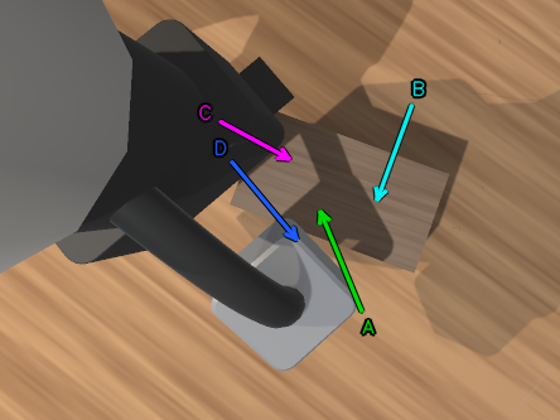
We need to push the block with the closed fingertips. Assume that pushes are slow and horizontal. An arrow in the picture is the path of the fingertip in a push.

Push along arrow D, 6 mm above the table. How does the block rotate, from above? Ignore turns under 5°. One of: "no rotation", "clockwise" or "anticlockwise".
anticlockwise
